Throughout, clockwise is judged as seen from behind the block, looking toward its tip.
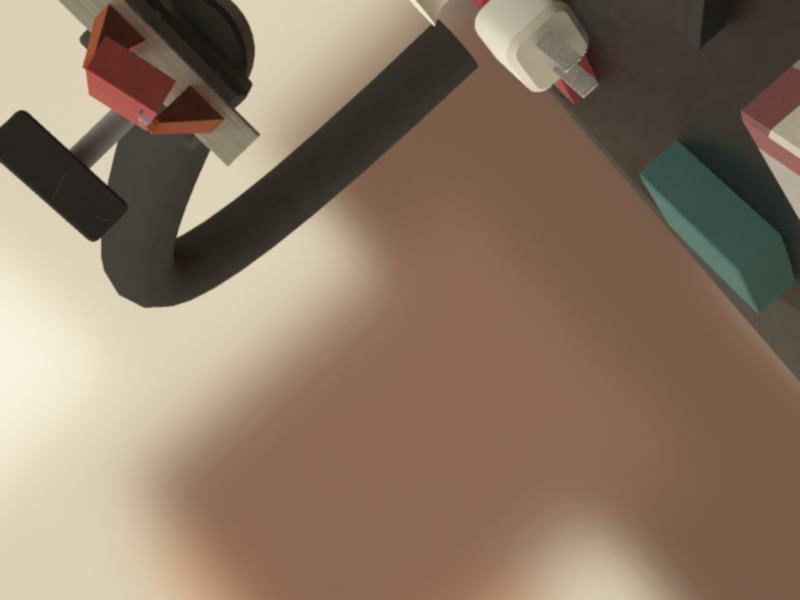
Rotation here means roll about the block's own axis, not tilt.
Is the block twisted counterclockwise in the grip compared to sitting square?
no
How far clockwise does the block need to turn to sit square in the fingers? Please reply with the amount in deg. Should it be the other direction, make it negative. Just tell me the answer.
-13
